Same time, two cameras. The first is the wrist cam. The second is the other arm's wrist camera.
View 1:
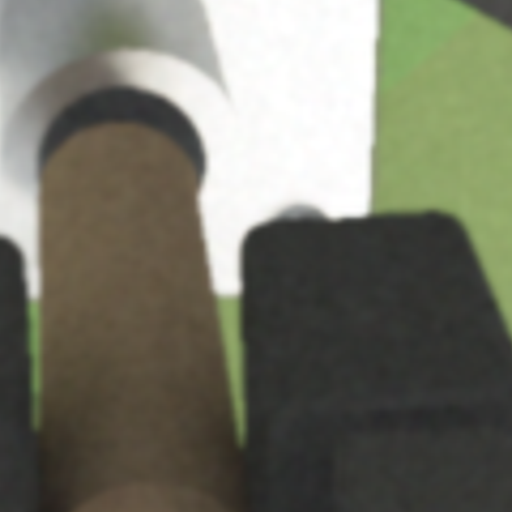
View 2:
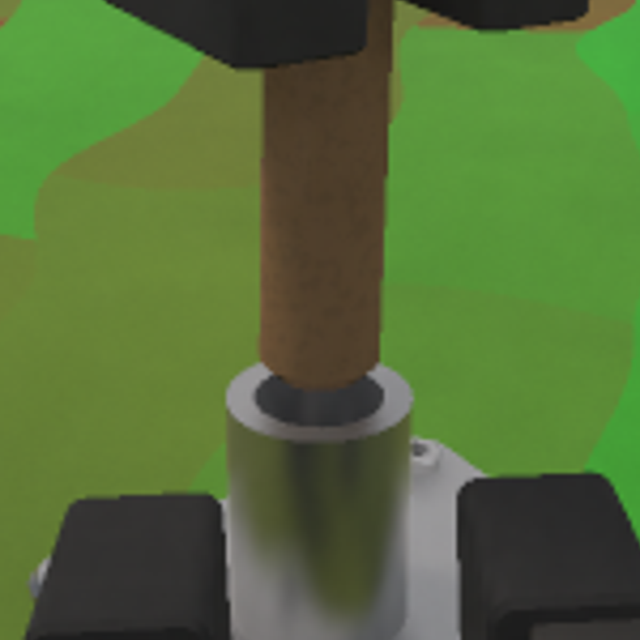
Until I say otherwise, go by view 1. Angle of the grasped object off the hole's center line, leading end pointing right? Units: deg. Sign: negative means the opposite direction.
+1

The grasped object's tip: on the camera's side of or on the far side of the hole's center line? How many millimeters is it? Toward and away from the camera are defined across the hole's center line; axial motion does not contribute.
Far side, 0.6 mm

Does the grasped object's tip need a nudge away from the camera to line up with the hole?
No

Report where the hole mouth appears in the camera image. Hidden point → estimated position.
[122, 166]

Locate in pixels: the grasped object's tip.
[117, 189]

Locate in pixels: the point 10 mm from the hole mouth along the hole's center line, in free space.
[132, 237]

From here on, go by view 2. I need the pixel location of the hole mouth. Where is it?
[319, 395]

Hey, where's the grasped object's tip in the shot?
[319, 370]

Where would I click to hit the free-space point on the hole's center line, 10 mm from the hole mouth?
[319, 285]

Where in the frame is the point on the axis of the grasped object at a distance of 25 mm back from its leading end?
[326, 83]

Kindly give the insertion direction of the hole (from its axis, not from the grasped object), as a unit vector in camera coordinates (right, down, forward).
[0.00, 0.94, 0.34]

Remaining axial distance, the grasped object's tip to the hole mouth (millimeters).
1.9 mm

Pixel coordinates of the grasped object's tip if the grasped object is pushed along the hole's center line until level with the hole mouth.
[319, 390]

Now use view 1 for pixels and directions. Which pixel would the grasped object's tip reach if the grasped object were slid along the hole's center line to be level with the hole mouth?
[116, 176]
